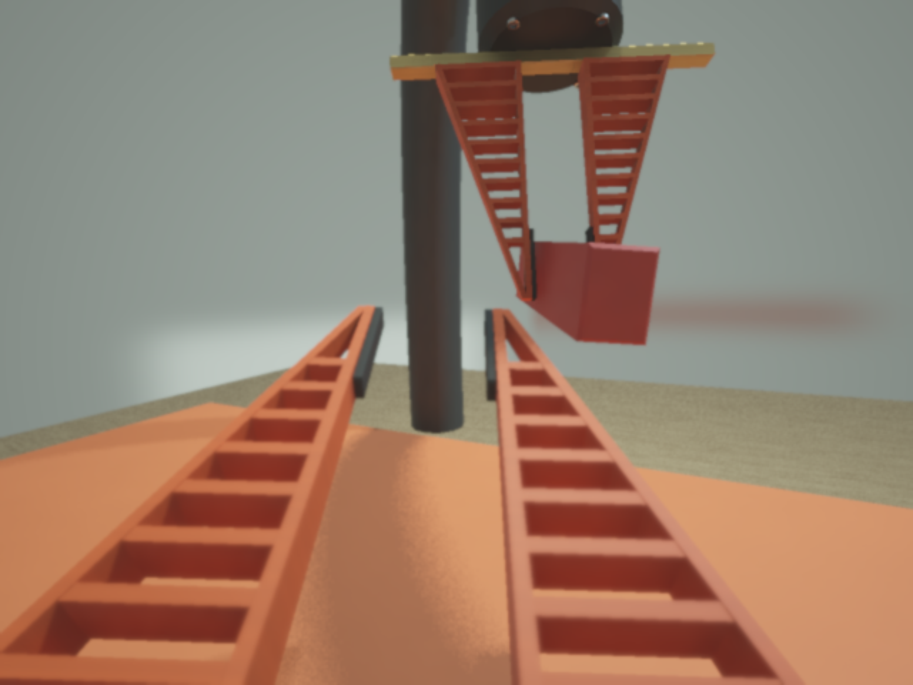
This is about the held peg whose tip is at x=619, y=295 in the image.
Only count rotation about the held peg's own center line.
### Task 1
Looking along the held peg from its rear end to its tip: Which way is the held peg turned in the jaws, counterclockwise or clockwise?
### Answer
Counterclockwise
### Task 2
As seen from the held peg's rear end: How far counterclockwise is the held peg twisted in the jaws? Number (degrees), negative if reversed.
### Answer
6
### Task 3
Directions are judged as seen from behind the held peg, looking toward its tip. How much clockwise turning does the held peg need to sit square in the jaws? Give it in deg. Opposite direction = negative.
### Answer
6
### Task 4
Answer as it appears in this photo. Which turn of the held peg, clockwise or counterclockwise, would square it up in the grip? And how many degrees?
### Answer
Counterclockwise, 6 degrees
